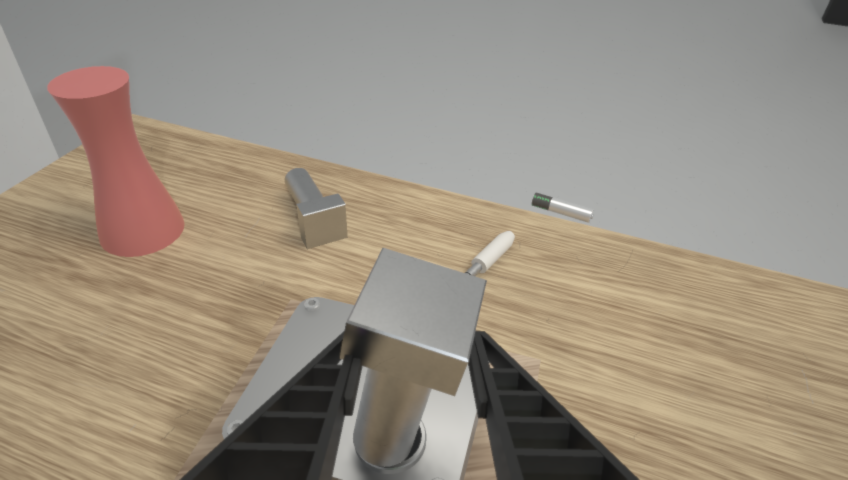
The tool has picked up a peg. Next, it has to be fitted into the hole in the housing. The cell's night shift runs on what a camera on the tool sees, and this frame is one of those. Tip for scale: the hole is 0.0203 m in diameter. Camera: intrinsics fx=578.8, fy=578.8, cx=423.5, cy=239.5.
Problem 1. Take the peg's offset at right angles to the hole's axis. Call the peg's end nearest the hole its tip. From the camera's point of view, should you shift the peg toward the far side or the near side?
The far side
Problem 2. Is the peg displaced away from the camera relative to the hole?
No
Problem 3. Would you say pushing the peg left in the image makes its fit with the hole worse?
Yes
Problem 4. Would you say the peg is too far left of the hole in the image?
Yes
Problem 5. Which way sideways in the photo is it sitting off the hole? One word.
left
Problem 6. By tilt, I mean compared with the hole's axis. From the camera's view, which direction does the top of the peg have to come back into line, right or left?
Left
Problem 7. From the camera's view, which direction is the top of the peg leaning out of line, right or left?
Right
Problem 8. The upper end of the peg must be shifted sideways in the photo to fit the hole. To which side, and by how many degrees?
Left, 10°
